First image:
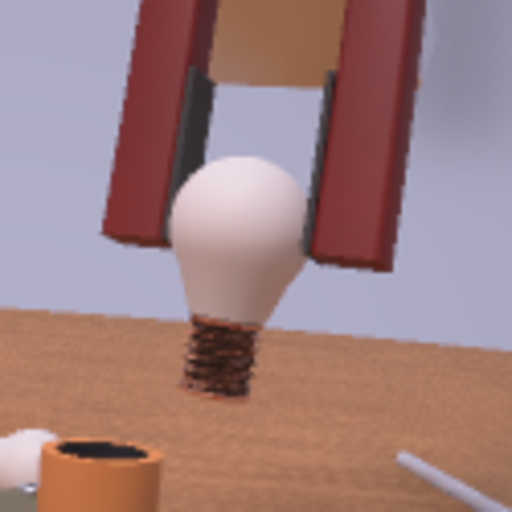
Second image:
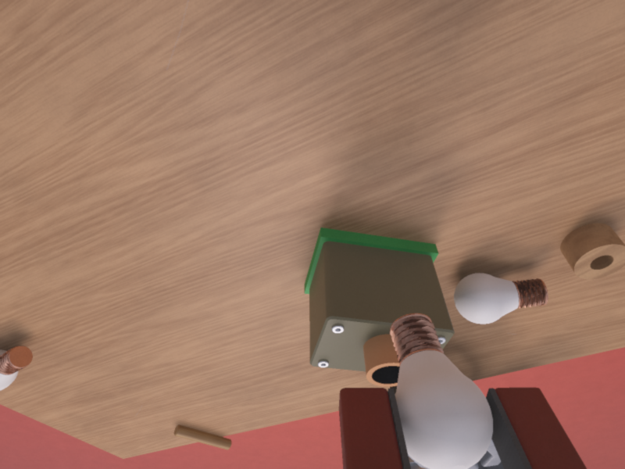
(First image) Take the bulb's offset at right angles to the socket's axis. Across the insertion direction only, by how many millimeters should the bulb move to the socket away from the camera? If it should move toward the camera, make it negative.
-36 mm

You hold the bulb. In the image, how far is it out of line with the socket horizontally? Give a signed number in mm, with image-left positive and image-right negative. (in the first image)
-18 mm

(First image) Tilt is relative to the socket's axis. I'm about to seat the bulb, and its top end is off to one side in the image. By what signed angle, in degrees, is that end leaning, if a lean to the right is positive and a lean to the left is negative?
5°

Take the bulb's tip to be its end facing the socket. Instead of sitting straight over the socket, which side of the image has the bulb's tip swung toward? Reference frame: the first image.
Left

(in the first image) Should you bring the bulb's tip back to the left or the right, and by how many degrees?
The right, 5°
